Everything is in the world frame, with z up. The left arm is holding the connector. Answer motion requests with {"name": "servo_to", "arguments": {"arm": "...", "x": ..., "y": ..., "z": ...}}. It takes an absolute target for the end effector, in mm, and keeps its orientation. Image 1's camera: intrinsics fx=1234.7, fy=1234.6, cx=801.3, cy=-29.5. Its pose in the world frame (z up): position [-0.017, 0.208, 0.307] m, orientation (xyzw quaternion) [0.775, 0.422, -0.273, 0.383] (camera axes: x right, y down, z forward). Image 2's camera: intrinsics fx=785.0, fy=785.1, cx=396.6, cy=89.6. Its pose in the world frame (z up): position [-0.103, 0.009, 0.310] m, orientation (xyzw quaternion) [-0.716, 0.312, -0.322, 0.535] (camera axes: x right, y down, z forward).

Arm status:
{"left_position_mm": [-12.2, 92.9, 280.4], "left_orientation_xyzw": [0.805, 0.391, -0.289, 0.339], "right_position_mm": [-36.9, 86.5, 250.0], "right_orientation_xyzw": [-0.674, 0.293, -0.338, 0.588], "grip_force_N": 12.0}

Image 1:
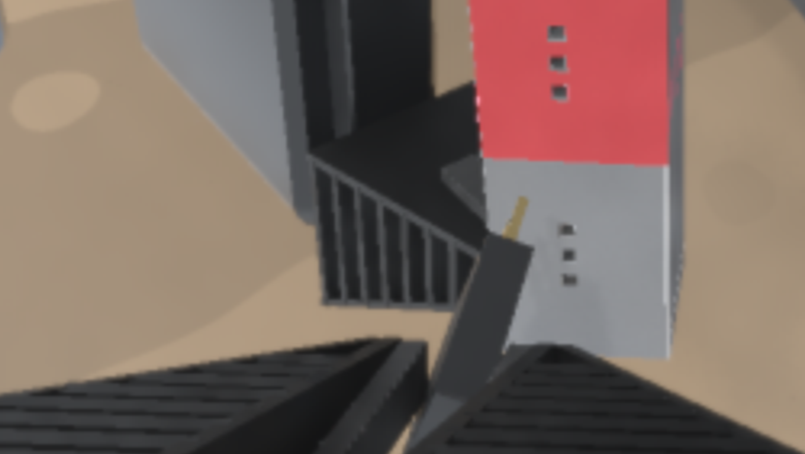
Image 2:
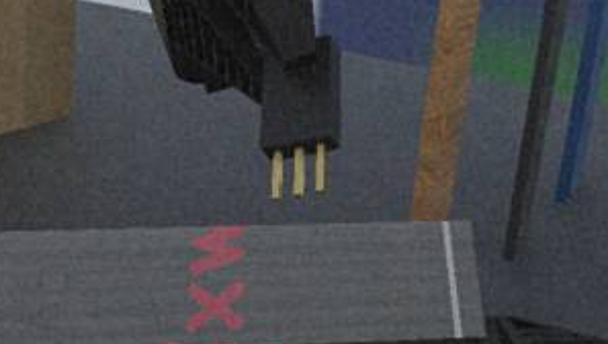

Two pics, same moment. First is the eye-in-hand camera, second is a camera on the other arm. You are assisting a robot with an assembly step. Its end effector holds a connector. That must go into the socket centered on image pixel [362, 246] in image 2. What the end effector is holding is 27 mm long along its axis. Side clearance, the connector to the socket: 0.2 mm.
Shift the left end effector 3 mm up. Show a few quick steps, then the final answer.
Now at [-12.2, 92.9, 280.4]
Move by [0.0, 0.0, 3.0]
x: -12.2 + 0.0 = -12.2
y: 92.9 + 0.0 = 92.9
z: 280.4 + 3.0 = 283.4
Final answer: {"name": "servo_to", "arguments": {"arm": "left", "x": -12.2, "y": 92.9, "z": 283.4}}

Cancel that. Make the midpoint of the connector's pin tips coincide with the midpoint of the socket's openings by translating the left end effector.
{"name": "servo_to", "arguments": {"arm": "left", "x": -6.6, "y": 84.4, "z": 273.9}}
